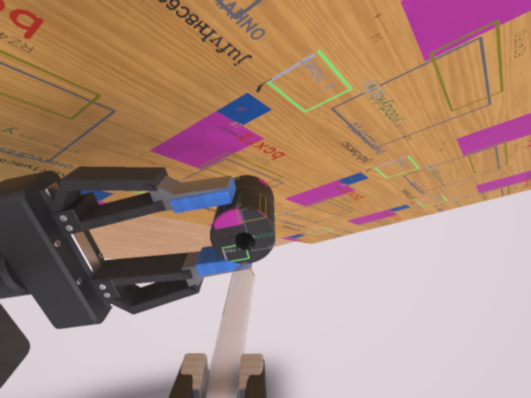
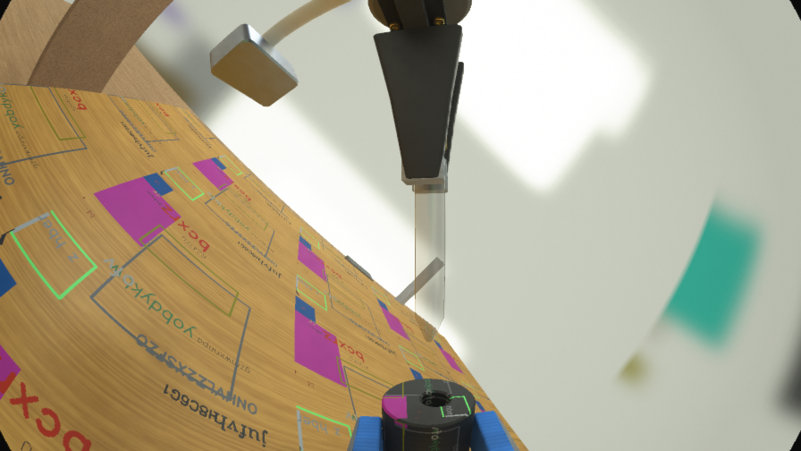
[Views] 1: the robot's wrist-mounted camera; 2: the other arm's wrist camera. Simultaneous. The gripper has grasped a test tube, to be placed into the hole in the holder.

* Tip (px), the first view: (245, 263)
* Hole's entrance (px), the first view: (244, 242)
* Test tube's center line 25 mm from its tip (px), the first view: (239, 294)
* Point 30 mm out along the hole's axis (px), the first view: (240, 271)
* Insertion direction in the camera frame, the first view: [0.00, -0.44, 0.90]
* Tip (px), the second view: (429, 340)
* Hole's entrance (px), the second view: (435, 398)
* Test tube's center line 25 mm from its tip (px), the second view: (429, 286)
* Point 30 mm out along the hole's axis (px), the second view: (438, 340)
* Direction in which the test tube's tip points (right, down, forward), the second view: [0.01, 1.00, 0.01]
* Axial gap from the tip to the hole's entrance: 28.6 mm
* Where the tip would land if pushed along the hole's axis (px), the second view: (427, 394)
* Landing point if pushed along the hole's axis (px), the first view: (248, 236)
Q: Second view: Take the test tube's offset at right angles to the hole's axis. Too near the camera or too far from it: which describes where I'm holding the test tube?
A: Too far from it.
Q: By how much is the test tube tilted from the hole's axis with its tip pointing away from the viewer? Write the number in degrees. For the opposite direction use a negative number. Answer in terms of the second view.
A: 3
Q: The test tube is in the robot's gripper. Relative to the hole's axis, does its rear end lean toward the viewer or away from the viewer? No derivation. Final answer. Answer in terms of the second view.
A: Toward
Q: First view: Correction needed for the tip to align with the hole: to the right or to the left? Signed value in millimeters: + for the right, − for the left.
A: -2.3
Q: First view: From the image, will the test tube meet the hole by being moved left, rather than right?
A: Yes
